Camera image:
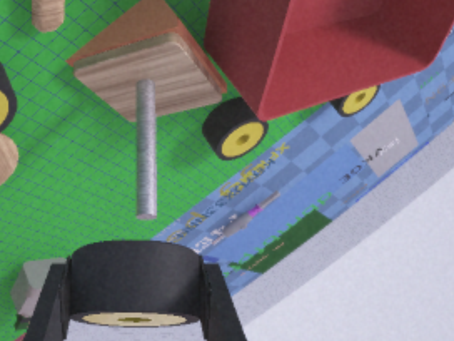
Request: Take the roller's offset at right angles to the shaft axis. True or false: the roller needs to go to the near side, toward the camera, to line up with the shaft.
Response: False
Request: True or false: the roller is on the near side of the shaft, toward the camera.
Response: True
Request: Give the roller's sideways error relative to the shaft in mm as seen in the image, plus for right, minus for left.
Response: -4 mm
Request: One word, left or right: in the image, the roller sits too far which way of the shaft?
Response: left
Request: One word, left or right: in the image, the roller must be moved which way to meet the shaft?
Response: right
